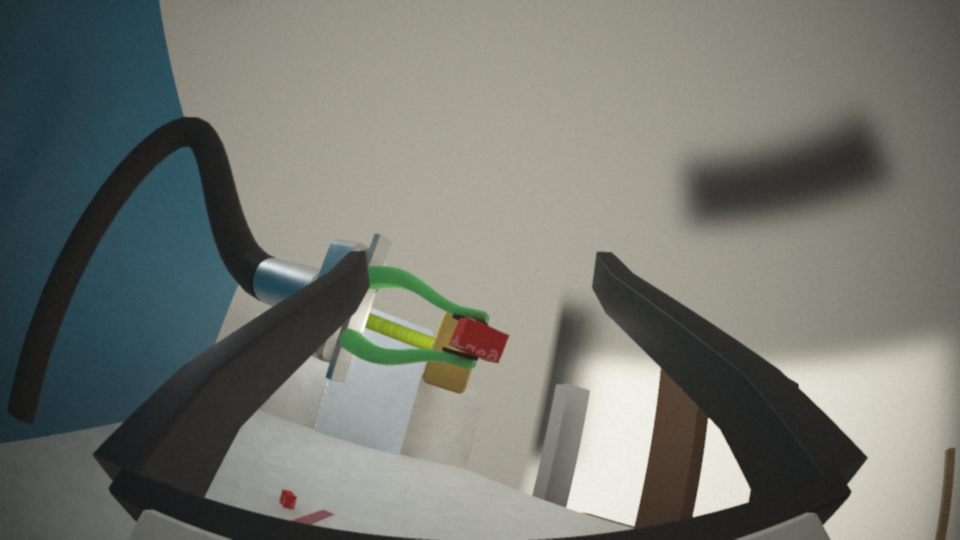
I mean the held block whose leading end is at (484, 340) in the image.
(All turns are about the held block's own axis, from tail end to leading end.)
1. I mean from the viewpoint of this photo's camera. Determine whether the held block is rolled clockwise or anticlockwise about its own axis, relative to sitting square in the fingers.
Clockwise
